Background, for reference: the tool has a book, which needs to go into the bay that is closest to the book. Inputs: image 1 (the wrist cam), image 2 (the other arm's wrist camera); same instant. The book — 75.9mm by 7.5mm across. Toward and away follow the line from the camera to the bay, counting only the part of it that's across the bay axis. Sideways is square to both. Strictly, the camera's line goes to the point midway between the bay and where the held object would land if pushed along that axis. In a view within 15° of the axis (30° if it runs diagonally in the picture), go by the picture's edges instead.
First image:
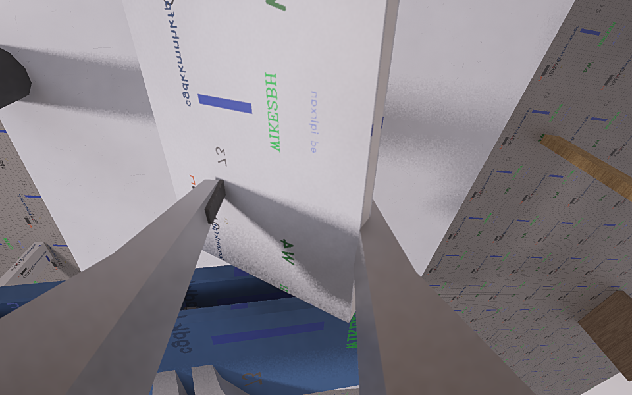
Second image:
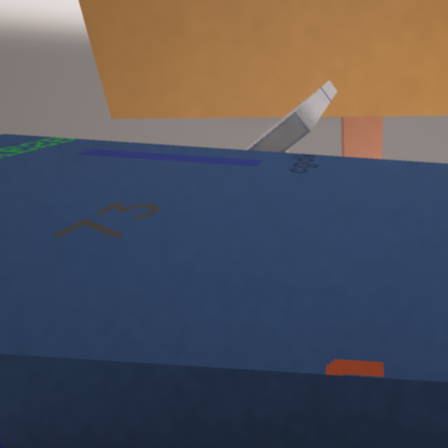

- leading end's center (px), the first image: [263, 271]
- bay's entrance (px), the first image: [278, 285]
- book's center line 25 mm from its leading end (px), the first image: [258, 218]
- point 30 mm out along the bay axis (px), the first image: [275, 229]
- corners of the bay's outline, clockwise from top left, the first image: [178, 284], [367, 264], [376, 286], [170, 310]
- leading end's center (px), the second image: [220, 187]
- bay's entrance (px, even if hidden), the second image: [190, 194]
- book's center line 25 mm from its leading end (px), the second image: [243, 164]
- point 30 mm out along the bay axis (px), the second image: [225, 169]
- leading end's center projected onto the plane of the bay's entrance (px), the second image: [208, 197]
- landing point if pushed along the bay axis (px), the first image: [265, 287]

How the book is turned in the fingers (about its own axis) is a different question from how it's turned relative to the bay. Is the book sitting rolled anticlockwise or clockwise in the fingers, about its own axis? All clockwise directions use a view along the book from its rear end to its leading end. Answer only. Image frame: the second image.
clockwise

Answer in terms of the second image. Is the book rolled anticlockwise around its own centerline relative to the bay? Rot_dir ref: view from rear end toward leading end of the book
no

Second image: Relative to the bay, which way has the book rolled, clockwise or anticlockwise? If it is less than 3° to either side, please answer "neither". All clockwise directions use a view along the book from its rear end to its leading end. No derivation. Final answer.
clockwise

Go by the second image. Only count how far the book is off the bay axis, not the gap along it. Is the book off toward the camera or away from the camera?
toward the camera

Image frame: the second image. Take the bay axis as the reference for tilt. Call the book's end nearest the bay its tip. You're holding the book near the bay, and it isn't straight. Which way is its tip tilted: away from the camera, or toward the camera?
away

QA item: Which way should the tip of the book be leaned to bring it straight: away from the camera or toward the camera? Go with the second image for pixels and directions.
The tip should be leaned 3° toward the camera.

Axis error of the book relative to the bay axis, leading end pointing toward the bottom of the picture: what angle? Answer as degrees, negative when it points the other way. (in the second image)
+2

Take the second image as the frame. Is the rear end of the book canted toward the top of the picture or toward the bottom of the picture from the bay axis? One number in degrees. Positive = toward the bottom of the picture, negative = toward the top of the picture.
-2
